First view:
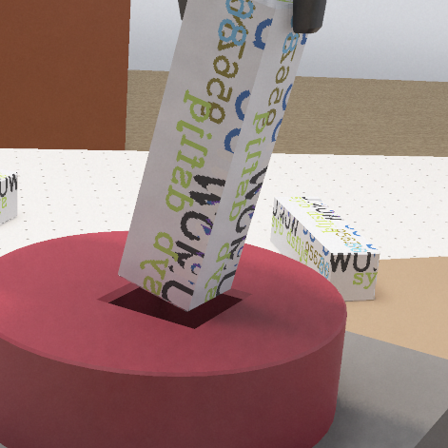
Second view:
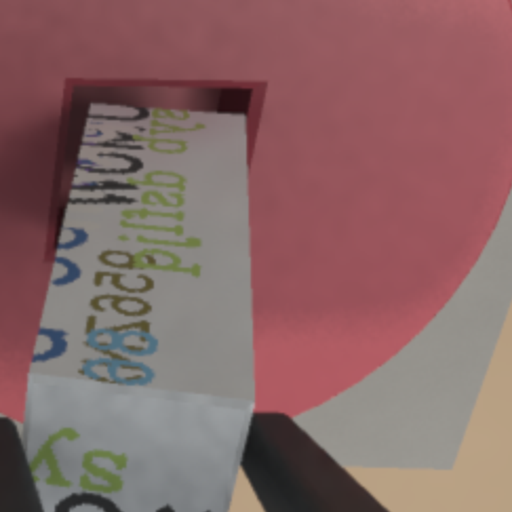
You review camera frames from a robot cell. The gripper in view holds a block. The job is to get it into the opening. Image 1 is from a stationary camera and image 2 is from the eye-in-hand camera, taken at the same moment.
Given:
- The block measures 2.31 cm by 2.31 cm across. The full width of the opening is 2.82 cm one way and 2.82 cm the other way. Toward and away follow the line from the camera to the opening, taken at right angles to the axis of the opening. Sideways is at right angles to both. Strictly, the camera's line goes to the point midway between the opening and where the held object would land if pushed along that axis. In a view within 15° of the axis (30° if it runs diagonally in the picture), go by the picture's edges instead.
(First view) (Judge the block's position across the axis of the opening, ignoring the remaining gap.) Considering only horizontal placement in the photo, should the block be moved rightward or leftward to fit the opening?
It should be moved rightward.
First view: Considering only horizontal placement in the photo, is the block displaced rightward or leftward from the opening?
It's displaced leftward.
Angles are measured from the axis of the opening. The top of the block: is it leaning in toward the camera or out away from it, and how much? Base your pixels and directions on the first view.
In toward the camera, 4 degrees
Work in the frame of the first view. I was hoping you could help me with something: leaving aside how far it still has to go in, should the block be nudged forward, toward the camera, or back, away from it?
back
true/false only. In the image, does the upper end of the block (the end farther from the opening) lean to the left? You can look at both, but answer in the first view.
false
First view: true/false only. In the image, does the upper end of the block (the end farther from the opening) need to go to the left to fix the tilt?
true
